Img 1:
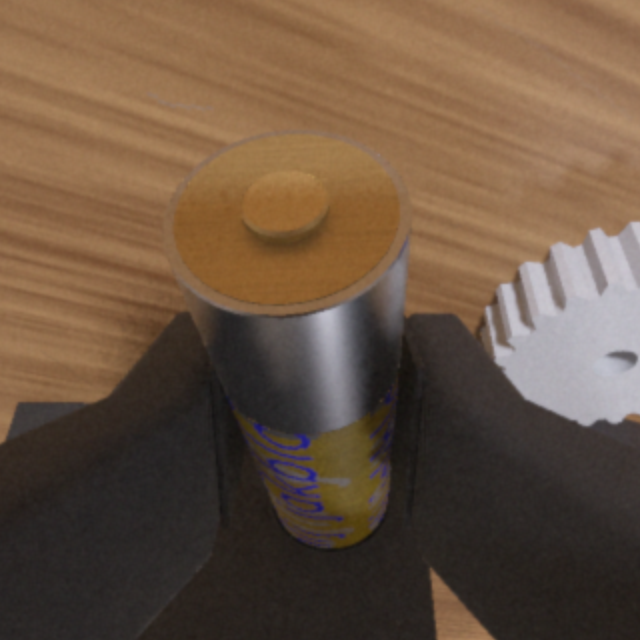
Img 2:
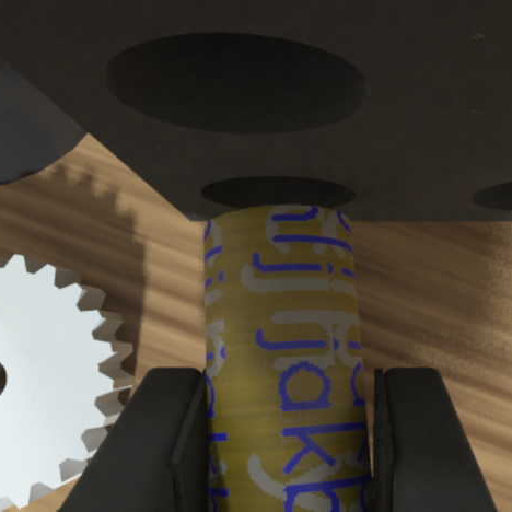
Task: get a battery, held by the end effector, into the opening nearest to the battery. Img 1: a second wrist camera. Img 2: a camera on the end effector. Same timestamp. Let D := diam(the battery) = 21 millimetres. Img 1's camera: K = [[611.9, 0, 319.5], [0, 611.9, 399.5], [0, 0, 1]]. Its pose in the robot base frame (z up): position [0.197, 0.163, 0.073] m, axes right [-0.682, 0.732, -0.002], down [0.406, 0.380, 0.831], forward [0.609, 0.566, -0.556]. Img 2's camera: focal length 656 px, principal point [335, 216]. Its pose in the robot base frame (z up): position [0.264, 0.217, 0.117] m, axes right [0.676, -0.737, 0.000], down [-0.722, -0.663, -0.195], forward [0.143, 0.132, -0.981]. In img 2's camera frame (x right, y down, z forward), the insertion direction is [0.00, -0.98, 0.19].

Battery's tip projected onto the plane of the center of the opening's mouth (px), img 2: [278, 192]
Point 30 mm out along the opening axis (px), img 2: [275, 404]
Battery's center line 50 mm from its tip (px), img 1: [306, 343]
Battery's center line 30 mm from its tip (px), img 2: [289, 444]
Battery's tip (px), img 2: [277, 225]
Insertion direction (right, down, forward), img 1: [-0.01, 0.56, 0.83]
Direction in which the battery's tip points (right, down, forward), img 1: [0.07, 0.47, 0.88]
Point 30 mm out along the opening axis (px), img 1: [334, 409]
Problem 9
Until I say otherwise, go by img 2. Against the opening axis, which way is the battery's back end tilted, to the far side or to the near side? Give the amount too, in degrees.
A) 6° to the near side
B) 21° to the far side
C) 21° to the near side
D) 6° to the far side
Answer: A
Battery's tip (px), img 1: [330, 492]
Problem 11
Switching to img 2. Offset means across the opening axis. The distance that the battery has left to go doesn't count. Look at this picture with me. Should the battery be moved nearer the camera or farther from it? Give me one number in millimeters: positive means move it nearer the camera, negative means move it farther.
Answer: -1.9 mm
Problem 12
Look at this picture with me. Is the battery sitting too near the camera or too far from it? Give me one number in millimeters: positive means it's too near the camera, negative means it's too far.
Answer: +1.9 mm
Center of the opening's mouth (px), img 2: [278, 195]
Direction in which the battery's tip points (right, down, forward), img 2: [-0.08, -0.95, 0.30]
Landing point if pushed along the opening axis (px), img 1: [330, 503]
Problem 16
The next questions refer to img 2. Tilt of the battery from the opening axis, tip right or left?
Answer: Left
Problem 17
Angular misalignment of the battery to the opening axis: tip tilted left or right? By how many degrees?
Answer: Left, 4°
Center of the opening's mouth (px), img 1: [330, 494]
